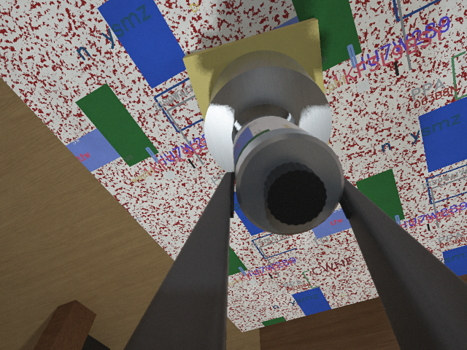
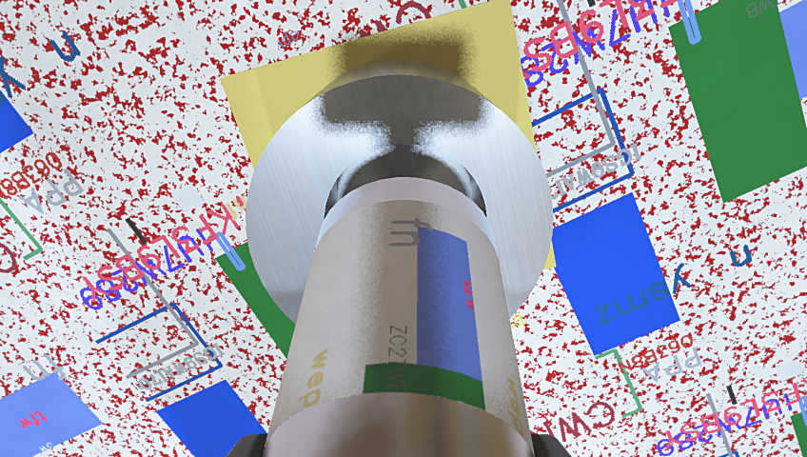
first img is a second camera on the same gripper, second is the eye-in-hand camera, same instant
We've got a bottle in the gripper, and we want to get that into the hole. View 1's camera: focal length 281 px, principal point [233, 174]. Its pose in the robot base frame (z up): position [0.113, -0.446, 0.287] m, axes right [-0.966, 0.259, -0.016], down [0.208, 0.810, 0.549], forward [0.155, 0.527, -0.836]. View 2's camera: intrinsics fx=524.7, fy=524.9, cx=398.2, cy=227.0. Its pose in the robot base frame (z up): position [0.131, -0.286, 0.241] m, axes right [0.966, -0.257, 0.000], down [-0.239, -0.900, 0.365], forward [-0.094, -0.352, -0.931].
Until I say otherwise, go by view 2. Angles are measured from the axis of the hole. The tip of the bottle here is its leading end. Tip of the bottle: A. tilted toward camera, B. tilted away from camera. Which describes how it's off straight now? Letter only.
A
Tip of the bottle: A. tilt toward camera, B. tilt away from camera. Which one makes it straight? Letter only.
B
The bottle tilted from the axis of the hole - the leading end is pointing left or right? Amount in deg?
Right, 2 degrees
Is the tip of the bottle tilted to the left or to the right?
The tip is tilted to the right.
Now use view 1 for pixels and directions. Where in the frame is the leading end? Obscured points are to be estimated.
[266, 148]
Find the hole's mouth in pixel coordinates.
[264, 136]
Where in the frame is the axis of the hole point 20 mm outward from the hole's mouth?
[266, 147]
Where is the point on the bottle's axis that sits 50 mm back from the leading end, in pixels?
[278, 167]
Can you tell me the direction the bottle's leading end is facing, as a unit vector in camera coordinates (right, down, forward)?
[-0.02, -0.31, 0.95]
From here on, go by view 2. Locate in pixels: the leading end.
[406, 248]
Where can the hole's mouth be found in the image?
[405, 224]
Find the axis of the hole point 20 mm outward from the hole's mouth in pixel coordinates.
[406, 248]
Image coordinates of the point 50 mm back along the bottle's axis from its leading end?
[401, 395]
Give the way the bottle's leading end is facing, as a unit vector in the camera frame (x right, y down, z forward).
[0.03, -0.60, 0.80]
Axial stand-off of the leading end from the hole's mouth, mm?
20.6 mm
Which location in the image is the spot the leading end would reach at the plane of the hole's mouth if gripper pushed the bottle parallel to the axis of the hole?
[405, 223]
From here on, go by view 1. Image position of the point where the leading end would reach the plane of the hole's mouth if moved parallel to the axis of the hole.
[264, 136]
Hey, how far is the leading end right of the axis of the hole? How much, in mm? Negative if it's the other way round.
-0.1
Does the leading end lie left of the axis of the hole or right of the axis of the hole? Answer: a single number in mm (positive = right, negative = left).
-0.1
